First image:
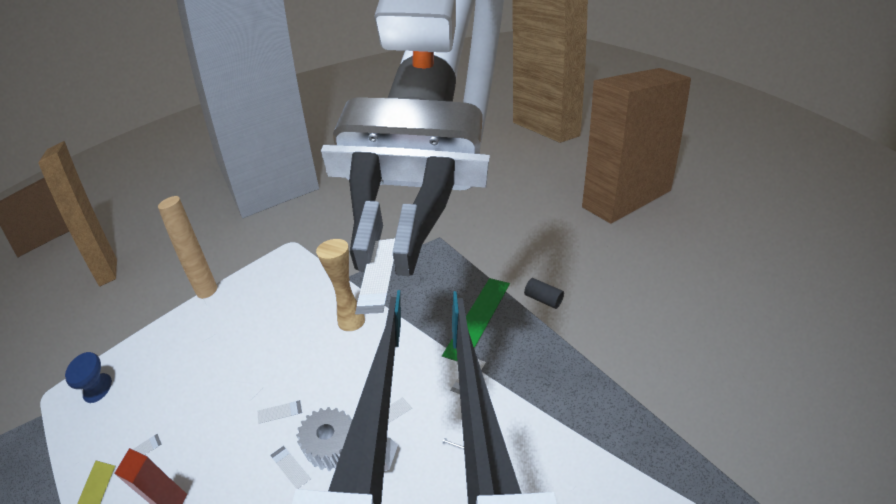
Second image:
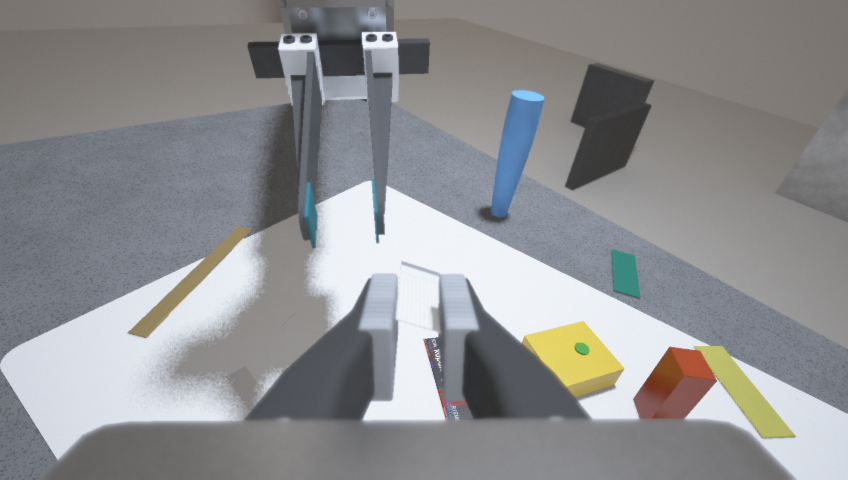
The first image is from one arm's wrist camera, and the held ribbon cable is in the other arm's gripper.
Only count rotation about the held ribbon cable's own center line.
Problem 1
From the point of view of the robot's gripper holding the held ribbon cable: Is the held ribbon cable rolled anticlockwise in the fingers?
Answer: No

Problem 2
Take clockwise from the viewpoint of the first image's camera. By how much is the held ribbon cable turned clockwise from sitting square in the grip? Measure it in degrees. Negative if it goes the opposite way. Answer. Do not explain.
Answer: -19

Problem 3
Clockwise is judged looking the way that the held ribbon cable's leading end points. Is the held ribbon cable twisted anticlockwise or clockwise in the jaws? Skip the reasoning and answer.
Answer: Clockwise

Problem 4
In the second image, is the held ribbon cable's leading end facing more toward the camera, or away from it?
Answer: Away
